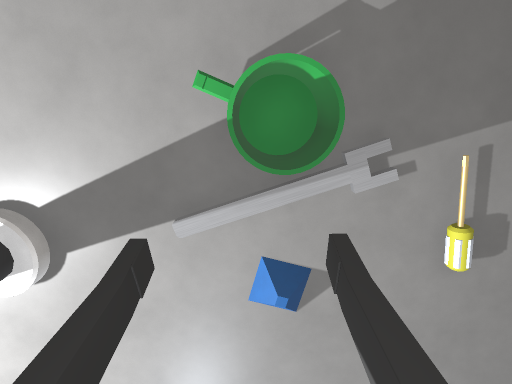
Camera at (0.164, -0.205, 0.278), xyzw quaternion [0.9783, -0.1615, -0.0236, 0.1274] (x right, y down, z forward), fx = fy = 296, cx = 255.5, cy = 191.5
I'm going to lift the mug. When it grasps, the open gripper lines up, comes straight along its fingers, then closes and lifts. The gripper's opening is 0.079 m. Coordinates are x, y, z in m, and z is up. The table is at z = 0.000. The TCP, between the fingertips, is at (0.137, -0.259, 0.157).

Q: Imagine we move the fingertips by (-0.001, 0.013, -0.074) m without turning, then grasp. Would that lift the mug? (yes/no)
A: no

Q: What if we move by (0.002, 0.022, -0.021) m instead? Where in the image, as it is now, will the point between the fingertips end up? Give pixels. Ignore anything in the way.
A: (229, 193)

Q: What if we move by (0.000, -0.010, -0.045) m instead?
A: (249, 232)

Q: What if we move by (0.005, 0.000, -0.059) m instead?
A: (251, 207)

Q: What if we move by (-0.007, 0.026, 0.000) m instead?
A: (202, 203)
